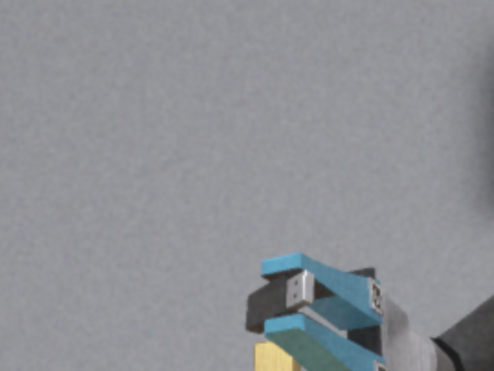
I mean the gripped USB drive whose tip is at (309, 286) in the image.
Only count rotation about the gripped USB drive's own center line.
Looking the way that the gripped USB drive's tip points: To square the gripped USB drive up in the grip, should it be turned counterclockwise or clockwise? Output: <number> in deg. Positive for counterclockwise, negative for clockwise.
-7.0

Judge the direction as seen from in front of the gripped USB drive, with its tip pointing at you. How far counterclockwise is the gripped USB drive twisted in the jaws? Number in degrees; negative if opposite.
-7.0

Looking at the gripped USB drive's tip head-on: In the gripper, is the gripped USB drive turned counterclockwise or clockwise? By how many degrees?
Clockwise, 7.0 degrees
